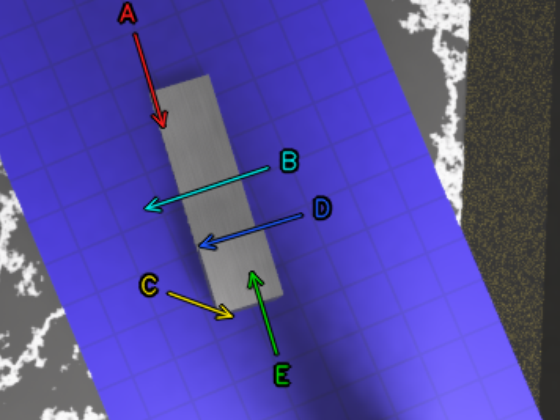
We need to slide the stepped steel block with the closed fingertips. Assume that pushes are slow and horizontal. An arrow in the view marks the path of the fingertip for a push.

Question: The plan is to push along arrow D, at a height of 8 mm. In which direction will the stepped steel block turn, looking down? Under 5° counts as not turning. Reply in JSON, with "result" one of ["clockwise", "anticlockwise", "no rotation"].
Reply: {"result": "clockwise"}
